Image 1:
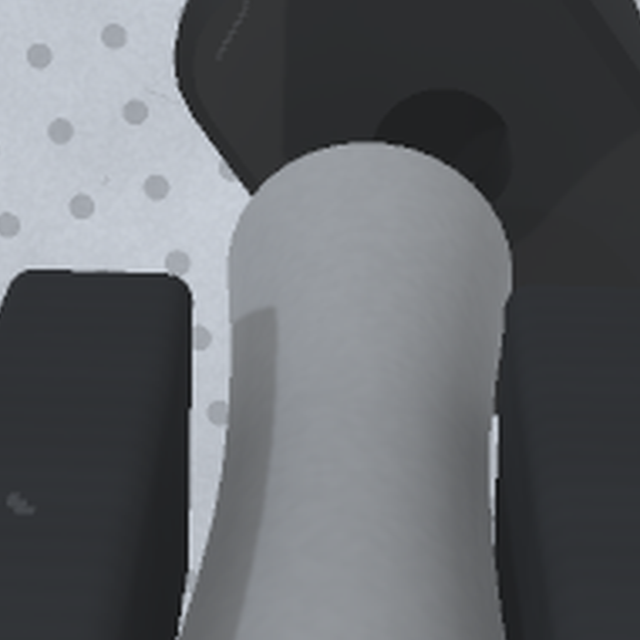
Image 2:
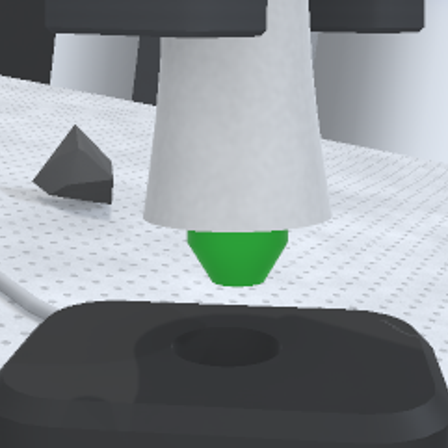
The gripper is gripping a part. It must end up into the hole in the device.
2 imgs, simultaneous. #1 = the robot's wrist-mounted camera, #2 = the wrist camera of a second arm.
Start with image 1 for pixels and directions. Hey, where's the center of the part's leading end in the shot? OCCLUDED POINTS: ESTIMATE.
(372, 221)

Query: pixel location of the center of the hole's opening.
(442, 156)

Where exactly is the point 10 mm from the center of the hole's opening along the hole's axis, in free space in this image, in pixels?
(448, 230)

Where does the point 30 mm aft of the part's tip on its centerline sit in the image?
(349, 569)

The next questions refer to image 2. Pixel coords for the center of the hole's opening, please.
(226, 345)

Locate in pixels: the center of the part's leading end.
(238, 280)

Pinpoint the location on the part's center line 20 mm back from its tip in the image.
(235, 58)

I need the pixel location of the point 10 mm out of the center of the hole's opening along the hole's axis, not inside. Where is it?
(227, 230)

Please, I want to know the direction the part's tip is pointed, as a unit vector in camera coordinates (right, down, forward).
[0.01, 1.00, 0.03]

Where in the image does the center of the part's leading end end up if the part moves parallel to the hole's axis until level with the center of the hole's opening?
(237, 325)

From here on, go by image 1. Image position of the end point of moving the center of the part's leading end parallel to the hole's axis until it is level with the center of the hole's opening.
(372, 191)

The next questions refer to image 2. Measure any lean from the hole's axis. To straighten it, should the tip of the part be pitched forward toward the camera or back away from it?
The tip should be pitched back away from the camera.

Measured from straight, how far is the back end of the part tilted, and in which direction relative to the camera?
3°, away from the camera

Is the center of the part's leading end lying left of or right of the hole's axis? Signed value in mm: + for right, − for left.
1.0

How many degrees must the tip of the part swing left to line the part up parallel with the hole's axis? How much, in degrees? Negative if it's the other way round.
1

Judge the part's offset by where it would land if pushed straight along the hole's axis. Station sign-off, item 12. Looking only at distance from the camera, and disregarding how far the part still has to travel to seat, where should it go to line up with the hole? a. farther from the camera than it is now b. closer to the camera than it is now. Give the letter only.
b

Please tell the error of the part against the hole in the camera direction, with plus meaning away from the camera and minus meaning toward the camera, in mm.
+5.0 mm
